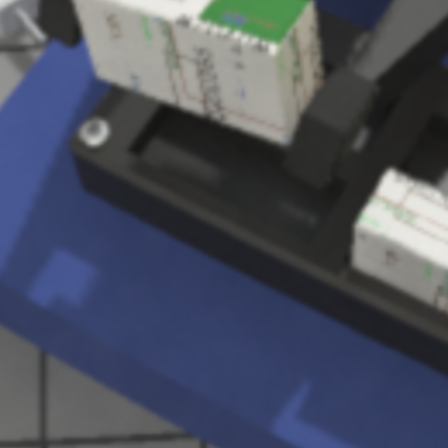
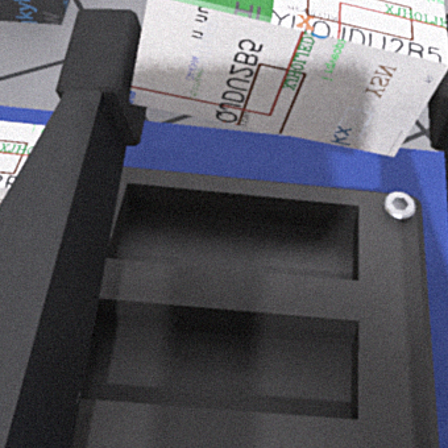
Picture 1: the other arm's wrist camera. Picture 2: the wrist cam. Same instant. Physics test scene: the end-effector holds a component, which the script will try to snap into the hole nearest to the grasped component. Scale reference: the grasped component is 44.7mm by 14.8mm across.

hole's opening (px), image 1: (236, 166)
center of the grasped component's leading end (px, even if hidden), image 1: (208, 86)
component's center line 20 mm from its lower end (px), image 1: (192, 14)
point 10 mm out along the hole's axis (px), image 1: (234, 143)
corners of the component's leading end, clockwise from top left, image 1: (138, 33), (320, 95), (287, 144), (102, 77)
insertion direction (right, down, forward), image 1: [-0.06, 0.54, 0.84]
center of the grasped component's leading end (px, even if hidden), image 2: (269, 98)
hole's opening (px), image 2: (239, 230)
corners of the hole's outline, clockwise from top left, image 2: (127, 182), (359, 205), (358, 280), (105, 257)
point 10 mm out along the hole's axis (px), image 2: (242, 198)
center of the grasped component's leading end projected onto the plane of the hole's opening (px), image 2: (256, 219)
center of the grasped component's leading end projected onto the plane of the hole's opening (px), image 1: (217, 171)
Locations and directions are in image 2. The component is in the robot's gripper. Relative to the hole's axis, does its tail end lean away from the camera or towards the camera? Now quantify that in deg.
towards, 5°
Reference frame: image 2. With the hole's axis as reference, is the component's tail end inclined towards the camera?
yes
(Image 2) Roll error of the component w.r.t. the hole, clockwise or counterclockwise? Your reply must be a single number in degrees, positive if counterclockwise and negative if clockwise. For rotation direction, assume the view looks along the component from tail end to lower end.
1
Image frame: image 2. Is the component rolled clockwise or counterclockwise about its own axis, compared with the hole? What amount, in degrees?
counterclockwise, 1°
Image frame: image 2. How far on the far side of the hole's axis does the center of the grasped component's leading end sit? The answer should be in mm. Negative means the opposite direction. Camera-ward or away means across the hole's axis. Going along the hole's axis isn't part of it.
2.9
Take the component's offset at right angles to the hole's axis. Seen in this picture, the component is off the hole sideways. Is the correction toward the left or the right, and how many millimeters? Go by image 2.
Toward the left, 3.1 mm
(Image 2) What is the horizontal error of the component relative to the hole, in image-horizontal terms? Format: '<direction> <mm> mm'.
right 3.1 mm
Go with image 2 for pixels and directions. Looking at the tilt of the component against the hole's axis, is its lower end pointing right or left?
left
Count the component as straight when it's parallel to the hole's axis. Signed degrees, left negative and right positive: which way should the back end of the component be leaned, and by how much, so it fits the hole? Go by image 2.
-10°
